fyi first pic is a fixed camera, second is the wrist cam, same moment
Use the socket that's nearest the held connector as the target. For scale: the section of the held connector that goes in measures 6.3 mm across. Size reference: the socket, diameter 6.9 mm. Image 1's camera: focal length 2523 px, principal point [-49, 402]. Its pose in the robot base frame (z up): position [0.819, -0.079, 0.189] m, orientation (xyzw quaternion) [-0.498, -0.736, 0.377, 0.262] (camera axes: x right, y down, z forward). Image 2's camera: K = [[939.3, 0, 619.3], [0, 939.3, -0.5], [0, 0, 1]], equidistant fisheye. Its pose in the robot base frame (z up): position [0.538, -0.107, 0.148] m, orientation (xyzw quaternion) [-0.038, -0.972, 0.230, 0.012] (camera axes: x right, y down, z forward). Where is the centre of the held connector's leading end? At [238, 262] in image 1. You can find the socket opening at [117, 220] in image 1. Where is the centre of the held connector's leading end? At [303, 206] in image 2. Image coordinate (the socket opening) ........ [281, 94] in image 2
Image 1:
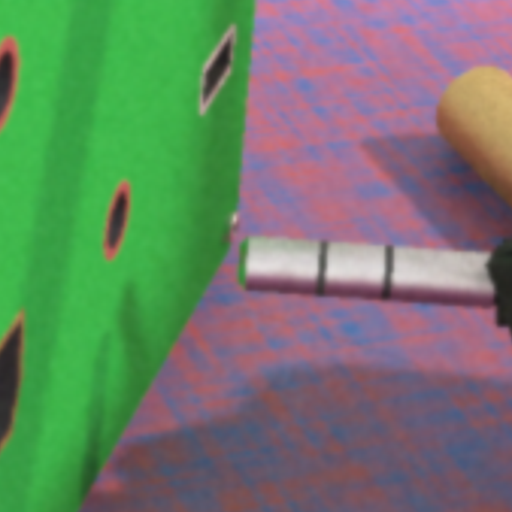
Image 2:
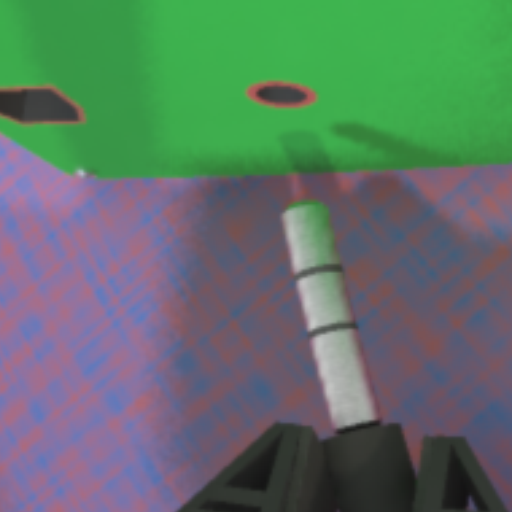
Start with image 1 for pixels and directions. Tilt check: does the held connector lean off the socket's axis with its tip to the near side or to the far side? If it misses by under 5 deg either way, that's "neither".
Near side
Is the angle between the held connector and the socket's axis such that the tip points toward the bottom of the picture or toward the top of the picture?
Down
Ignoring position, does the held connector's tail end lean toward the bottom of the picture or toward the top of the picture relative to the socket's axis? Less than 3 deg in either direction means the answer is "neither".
Up
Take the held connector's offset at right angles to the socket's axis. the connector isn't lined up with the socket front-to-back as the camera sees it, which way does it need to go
forward, toward the camera
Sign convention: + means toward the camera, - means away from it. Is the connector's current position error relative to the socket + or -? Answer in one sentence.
The error is -.
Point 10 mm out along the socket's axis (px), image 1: [199, 237]
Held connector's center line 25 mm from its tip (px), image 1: [457, 278]
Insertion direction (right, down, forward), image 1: [-0.93, -0.22, 0.29]
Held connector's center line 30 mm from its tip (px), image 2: [360, 432]
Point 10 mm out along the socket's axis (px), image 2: [277, 167]
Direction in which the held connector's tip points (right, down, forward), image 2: [-0.32, -0.85, 0.43]
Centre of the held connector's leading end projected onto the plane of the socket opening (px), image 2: [307, 103]
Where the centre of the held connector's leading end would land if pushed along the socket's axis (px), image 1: [122, 237]
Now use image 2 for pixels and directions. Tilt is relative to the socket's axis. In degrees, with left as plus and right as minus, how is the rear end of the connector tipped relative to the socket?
-13°
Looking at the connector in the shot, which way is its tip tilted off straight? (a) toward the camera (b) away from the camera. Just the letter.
b
